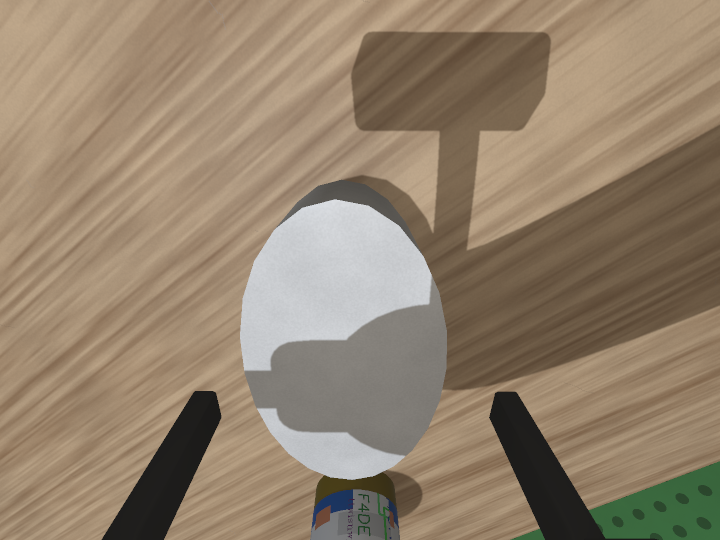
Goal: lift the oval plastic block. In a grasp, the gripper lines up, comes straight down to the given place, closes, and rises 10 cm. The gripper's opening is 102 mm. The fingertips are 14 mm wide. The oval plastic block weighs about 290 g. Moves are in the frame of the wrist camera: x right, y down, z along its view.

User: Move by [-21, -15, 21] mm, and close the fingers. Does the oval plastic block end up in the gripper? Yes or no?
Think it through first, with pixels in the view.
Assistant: Open fingertips: [192, 350] and [424, 350]
Their height above the table: 22 mm
Way in: a finger hits the oval plastic block at [437, 366].
Answer: No

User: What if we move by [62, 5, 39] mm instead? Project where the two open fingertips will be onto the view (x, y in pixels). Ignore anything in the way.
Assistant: [379, 381] and [583, 381]

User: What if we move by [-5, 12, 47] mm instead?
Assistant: [249, 389] and [443, 389]

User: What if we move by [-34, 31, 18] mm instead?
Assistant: [158, 459] and [395, 459]
